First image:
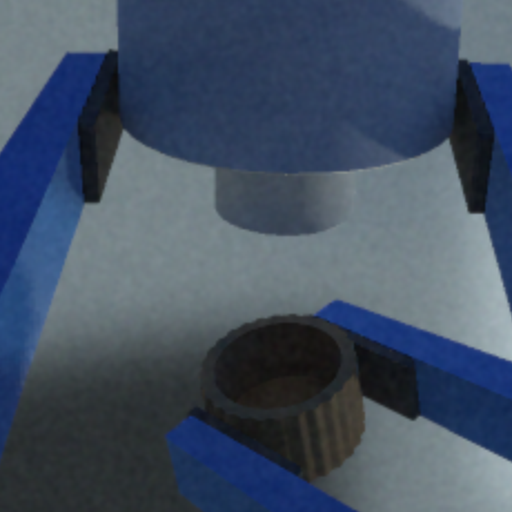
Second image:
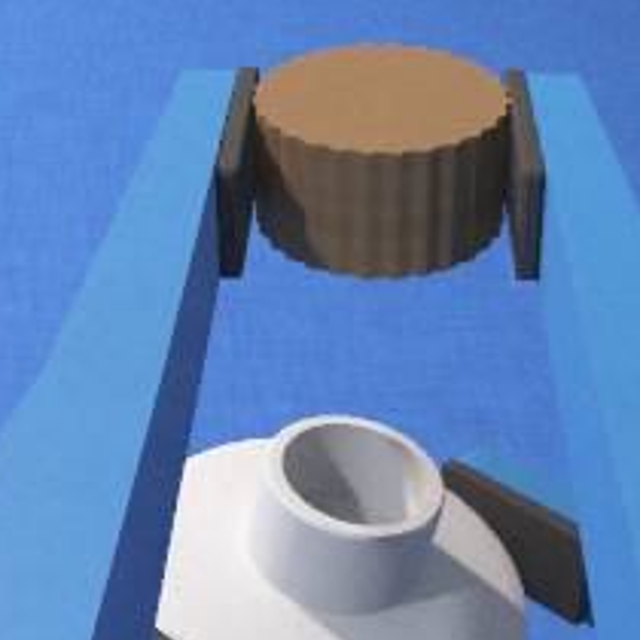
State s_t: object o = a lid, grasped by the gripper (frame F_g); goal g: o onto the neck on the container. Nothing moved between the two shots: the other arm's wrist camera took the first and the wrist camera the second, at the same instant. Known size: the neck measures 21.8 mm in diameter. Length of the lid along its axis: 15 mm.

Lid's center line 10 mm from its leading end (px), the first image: (285, 408)
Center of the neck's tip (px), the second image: (356, 472)
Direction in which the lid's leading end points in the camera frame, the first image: [-0.14, -0.89, -0.43]
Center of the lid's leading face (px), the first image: (277, 363)
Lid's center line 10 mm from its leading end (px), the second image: (381, 132)
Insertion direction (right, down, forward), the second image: [-0.23, 0.88, 0.41]
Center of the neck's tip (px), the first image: (284, 208)
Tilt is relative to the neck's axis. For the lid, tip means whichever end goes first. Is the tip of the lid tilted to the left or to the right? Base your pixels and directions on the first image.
The tip is tilted to the left.
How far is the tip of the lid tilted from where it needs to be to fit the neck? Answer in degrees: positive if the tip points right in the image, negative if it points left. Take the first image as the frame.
-9°
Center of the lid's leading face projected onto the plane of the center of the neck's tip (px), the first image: (281, 192)
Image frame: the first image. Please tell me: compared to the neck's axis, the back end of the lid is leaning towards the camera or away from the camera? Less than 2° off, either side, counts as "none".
Away
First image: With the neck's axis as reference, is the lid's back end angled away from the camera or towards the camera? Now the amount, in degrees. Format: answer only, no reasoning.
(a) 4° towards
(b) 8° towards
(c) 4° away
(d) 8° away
d
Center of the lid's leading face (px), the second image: (380, 213)
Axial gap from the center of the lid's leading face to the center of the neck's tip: 31.7 mm
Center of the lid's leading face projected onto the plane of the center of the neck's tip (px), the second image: (320, 439)
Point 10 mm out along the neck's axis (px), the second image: (375, 404)
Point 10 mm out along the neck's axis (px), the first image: (282, 266)
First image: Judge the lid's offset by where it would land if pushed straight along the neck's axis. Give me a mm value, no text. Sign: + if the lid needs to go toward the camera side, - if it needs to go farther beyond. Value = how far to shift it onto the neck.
6.6
